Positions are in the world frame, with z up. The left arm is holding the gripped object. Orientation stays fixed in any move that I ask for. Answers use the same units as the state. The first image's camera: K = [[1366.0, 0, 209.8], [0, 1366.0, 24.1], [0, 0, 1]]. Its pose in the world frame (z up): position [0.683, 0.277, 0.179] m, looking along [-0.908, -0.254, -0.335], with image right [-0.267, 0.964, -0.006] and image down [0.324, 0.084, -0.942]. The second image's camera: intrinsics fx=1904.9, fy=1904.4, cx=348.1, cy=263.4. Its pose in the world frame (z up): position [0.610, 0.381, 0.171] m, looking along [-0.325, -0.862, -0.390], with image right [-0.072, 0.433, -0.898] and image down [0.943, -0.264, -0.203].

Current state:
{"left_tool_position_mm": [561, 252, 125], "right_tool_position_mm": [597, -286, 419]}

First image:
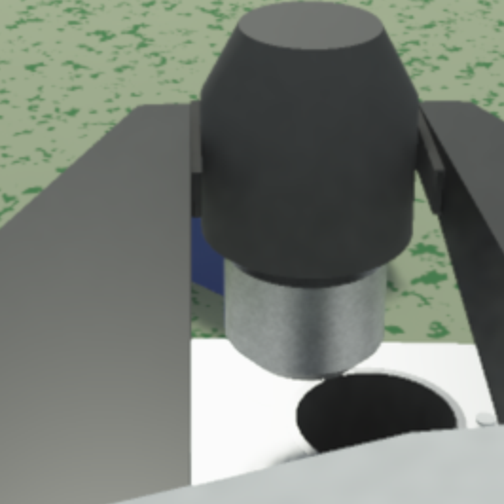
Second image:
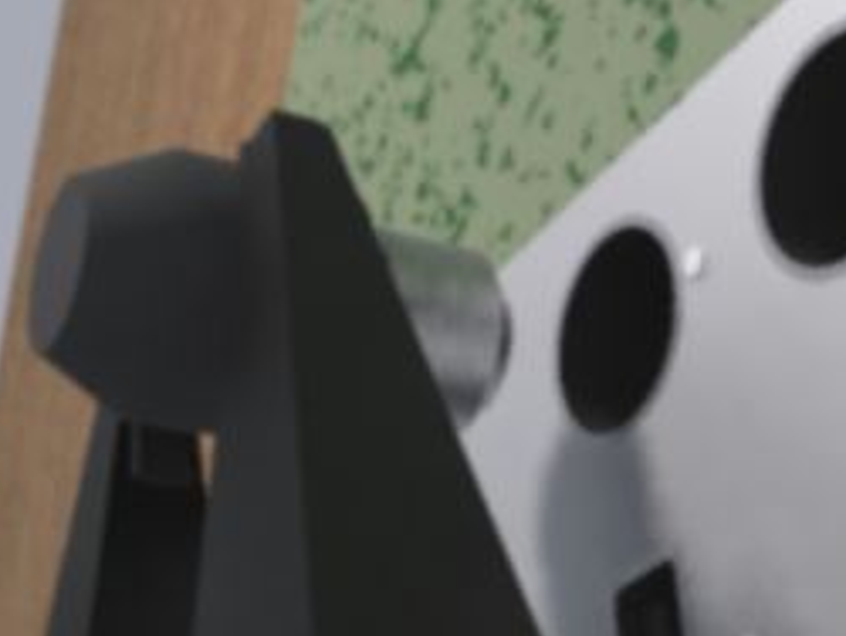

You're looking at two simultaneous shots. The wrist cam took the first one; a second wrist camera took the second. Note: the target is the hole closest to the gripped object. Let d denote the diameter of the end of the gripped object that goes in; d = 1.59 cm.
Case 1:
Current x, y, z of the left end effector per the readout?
[561, 252, 125]

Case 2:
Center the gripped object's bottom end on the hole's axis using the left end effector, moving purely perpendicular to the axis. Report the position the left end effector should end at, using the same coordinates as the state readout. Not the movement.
[559, 259, 125]

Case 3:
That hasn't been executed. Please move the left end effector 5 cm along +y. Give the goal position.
[561, 302, 125]
